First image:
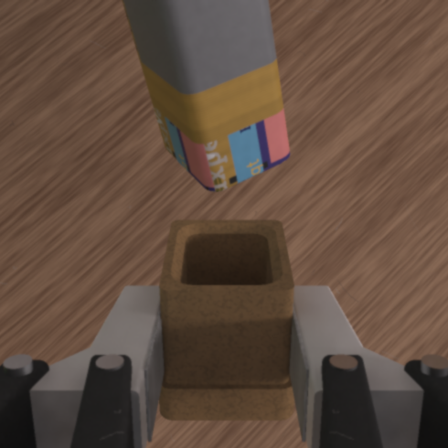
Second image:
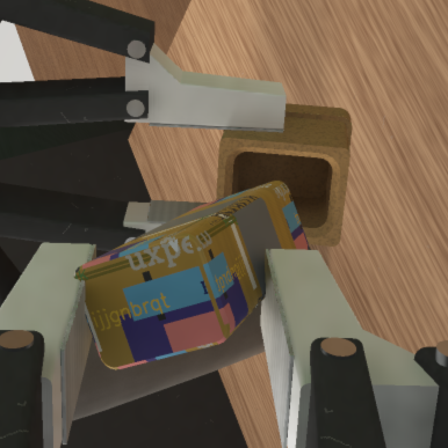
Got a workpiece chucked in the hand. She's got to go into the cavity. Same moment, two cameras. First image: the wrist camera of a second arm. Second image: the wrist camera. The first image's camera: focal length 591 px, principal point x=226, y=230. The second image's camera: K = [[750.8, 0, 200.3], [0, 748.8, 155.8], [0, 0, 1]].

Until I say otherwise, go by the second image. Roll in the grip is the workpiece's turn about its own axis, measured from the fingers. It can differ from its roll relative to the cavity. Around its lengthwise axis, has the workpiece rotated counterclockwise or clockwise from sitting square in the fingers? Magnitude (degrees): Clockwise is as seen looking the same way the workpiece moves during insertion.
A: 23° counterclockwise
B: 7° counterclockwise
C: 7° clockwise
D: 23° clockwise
A

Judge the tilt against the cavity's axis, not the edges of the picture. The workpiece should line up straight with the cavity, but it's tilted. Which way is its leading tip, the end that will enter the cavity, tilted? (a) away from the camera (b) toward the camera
a

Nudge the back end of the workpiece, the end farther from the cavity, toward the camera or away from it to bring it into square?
Away from it

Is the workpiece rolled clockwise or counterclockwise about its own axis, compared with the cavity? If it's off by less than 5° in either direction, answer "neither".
Counterclockwise

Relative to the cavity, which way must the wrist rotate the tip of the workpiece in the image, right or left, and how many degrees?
Left, 13 degrees

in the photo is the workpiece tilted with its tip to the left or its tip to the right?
right
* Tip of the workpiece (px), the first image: x=225, y=152
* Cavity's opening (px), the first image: x=226, y=251
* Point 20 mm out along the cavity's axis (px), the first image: x=226, y=165
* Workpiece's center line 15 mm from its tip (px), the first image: x=209, y=81
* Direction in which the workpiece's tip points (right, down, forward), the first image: [0.19, 0.76, 0.62]
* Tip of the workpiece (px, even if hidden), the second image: x=250, y=229
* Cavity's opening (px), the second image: x=280, y=192
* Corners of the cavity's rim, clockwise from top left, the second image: x=233, y=152, x=334, y=161, x=326, y=232, x=229, y=222
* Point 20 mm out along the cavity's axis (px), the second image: x=276, y=225
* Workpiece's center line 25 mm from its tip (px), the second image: x=214, y=256
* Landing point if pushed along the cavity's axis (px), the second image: x=258, y=189
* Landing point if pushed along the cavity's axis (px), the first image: x=225, y=263
